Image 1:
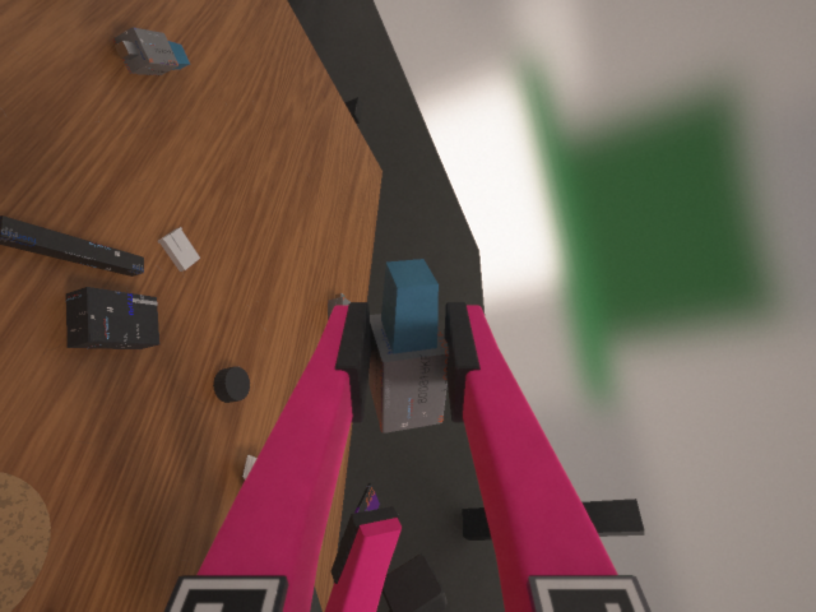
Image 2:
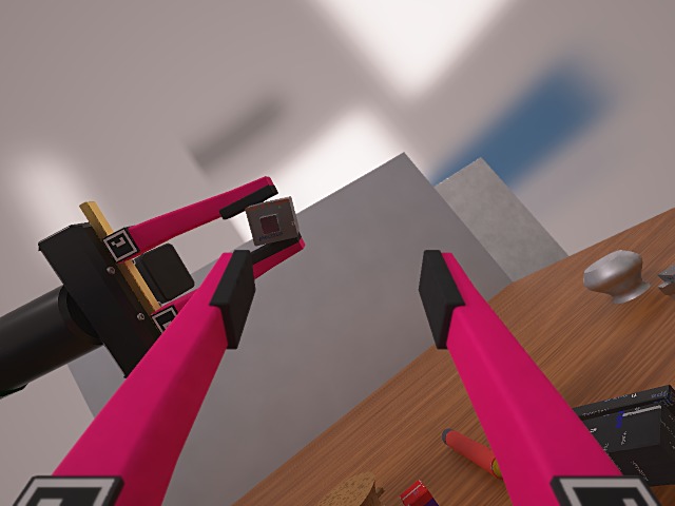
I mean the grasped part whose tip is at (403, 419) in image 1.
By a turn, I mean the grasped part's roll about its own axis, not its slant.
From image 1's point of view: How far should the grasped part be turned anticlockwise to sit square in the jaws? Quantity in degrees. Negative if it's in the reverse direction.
-14
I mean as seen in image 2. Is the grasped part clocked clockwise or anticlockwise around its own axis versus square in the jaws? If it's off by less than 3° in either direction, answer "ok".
Clockwise
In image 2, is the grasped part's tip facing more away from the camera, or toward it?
Toward
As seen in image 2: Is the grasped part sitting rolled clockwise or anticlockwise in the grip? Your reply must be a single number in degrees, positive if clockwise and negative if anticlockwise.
14
